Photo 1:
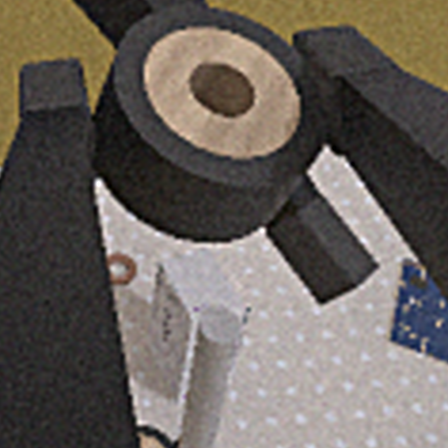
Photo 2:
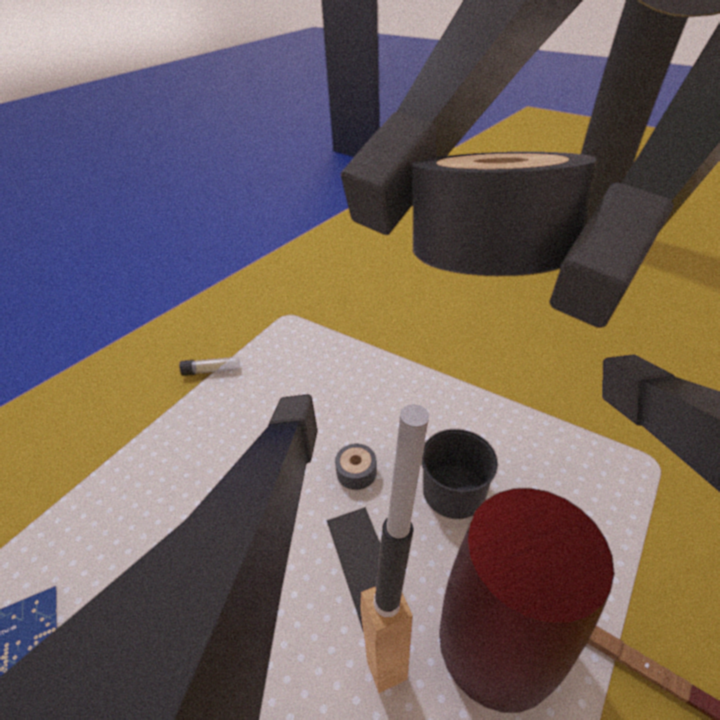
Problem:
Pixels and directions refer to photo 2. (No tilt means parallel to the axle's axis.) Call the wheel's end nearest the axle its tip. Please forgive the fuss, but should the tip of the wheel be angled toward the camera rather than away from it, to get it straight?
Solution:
No

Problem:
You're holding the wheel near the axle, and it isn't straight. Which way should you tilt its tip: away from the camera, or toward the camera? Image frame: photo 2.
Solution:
away

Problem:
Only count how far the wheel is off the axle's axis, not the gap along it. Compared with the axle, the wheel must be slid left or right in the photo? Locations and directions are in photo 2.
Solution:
Left

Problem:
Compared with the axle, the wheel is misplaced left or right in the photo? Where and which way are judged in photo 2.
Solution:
Right

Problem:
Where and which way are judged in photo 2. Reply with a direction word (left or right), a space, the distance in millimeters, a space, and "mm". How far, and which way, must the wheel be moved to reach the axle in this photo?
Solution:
left 10.8 mm

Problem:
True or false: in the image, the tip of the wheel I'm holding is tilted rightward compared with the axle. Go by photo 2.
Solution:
True

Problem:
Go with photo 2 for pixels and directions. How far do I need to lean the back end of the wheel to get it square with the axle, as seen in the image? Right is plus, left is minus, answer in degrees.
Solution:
8°

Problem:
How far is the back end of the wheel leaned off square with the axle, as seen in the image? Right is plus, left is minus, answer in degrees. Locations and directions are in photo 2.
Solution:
-8°

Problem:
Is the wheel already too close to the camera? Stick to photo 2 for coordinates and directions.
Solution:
Yes
